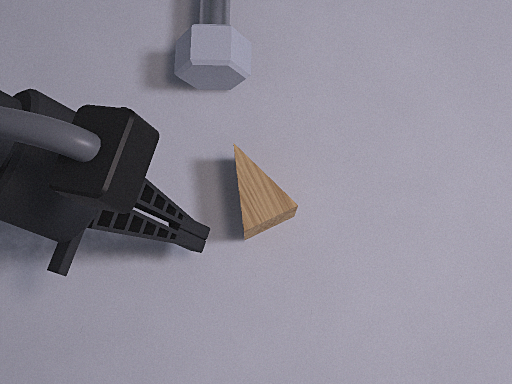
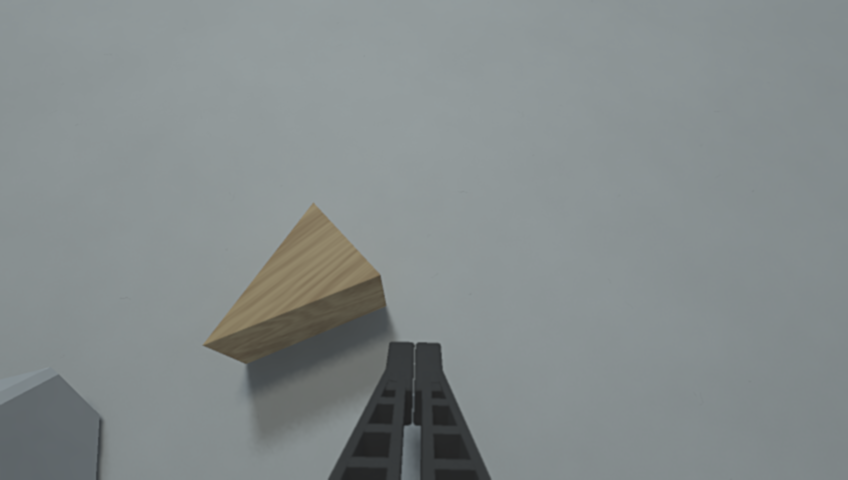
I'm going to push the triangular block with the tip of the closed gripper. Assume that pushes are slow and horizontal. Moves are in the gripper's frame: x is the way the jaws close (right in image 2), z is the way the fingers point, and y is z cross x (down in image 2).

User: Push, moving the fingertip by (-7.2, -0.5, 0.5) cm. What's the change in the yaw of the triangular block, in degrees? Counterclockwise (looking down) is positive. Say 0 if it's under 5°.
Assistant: -16

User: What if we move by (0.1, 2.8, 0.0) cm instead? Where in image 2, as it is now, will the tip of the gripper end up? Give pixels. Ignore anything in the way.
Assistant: (414, 420)

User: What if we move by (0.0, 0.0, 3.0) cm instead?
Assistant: (415, 317)
